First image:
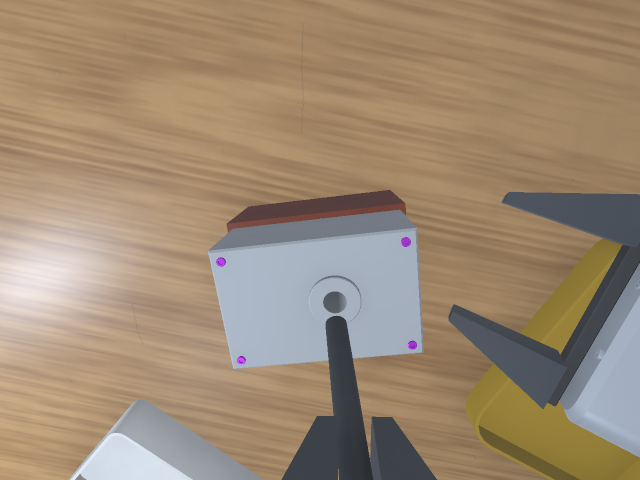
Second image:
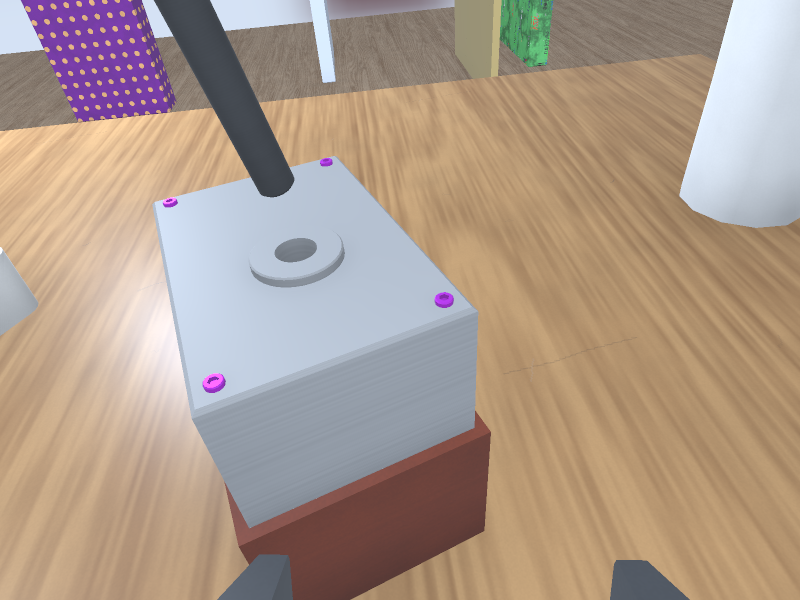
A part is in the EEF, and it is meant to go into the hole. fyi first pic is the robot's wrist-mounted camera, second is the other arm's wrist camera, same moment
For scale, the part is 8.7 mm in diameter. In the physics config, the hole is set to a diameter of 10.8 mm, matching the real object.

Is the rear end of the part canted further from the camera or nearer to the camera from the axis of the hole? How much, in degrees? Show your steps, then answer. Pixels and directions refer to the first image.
If it were straight, the part would be seen about 28° from end-on
It's seen about 41° from end-on
Its rear end leans 41 - 28 = 13° further from the camera, so its tip points nearer to the camera
=> 13° further
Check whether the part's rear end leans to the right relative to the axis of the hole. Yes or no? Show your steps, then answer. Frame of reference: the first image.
Tip at (335, 322)
50 mm back along its center line: (351, 440)
If it were straight, that would be at (337, 412)
The difference has a component of 13.9 px to the right
At about 3.61 px/mm, that's 13.9 / 3.61 = 3.9 mm
Its rear end leans asin(3.9 / 50) = 4° that way, so its tip points to the left
=> Yes
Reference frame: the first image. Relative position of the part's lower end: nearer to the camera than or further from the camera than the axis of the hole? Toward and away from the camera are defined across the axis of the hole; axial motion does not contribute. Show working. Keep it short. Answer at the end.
The first image: tip at (335, 322), hole at (335, 302)
The second image: tip at (278, 187), hole at (295, 249)
Let g be the gap along the axis, d the offset away from the first image's camera, and s the offset to the right in the first image
s ≈ 0.2 mm
In the first image it looks 8.1 mm out along the axis: 0.43 g + 0.9 d = 8.1
In the second image it looks 14.7 mm out along the axis: 0.84 g - 0.03 d - 0.54 s = 14.7
Solving: g = 17.6 mm, d = 0.6 mm
=> Further
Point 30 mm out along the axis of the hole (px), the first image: (335, 337)
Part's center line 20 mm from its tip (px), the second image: (238, 109)
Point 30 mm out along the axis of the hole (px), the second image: (268, 135)
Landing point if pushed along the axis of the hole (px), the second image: (293, 250)
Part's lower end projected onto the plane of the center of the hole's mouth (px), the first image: (335, 303)
